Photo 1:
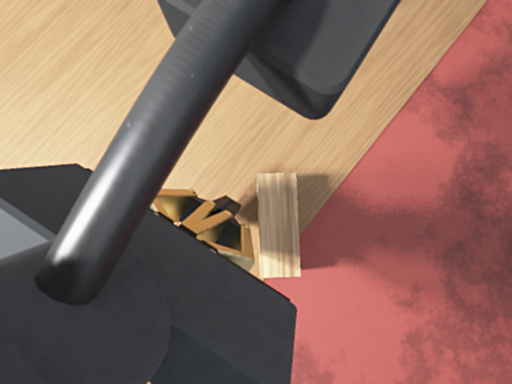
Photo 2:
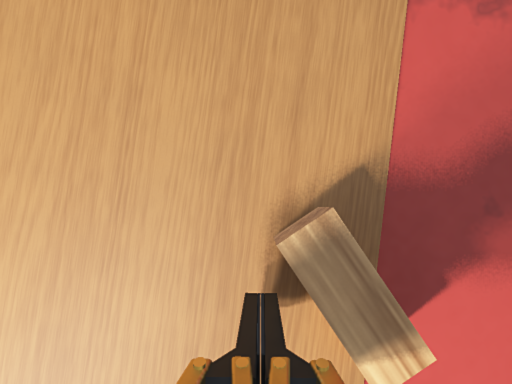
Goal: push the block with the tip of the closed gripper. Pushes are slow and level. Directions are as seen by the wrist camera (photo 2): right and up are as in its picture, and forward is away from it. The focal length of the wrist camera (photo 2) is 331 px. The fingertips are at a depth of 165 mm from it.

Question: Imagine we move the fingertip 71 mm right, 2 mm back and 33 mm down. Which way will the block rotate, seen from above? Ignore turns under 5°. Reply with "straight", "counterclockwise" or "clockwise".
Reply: counterclockwise
